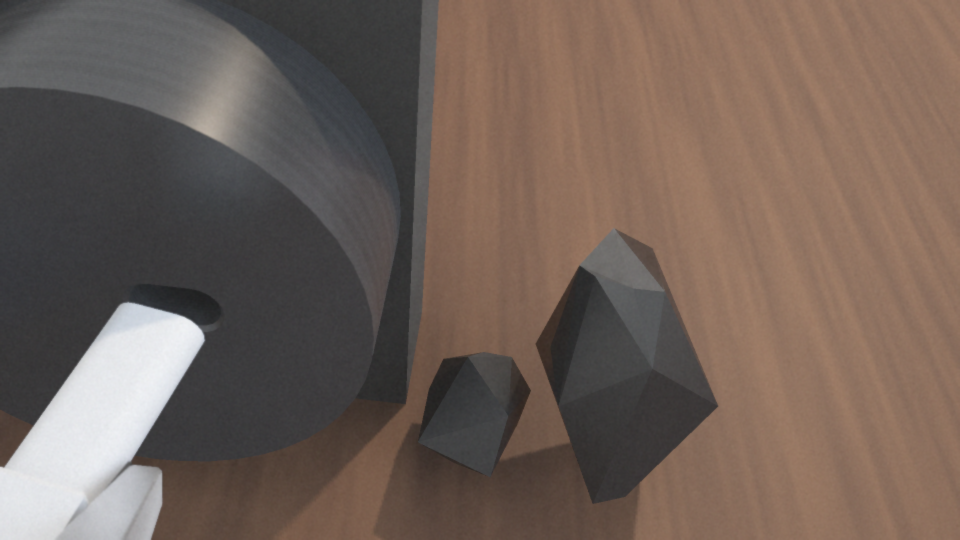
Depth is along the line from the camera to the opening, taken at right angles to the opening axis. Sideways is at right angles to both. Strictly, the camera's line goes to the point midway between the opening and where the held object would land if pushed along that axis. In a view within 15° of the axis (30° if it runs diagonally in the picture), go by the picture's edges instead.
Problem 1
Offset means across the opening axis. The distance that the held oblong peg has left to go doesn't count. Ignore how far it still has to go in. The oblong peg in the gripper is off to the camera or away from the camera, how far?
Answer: To the camera, 13.8 mm.

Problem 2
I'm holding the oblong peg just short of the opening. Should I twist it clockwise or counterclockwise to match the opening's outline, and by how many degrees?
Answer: Clockwise, 1.8 degrees.

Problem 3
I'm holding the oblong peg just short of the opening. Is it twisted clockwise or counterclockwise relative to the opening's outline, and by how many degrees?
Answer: Counterclockwise, 1.8 degrees.

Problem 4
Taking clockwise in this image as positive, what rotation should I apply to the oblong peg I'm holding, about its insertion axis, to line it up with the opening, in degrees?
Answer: +1.8°

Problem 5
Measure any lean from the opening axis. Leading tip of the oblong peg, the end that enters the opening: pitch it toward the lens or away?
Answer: Away

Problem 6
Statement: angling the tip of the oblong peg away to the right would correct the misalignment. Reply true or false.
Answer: false

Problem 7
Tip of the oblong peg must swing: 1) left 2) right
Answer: 1
